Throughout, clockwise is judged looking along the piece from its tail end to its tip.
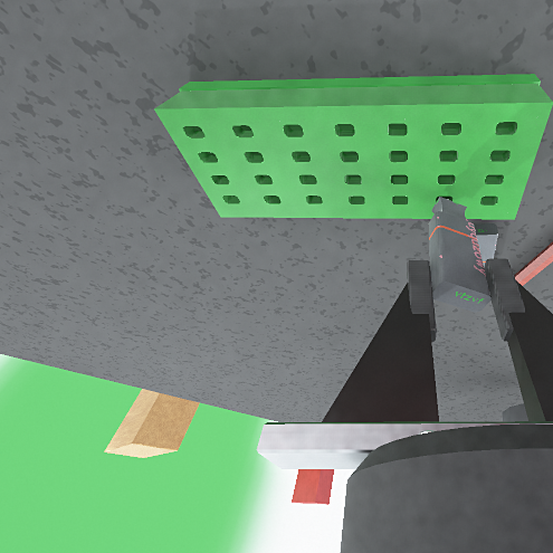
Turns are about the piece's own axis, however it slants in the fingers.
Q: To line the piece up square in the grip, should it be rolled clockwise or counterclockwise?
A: counterclockwise
